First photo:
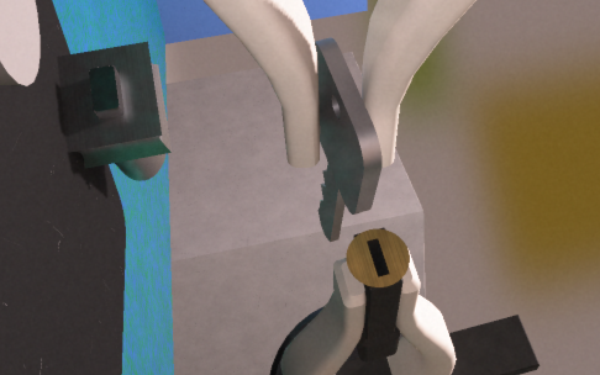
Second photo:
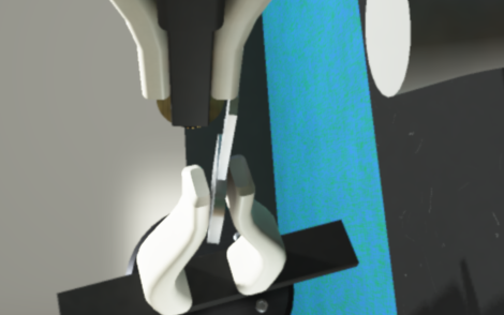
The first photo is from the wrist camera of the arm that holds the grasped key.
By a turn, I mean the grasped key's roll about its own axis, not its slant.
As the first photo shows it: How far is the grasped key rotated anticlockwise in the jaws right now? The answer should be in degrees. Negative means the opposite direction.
20
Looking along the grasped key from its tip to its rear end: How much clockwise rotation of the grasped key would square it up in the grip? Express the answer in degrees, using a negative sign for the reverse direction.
-20
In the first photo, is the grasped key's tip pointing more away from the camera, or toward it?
Away
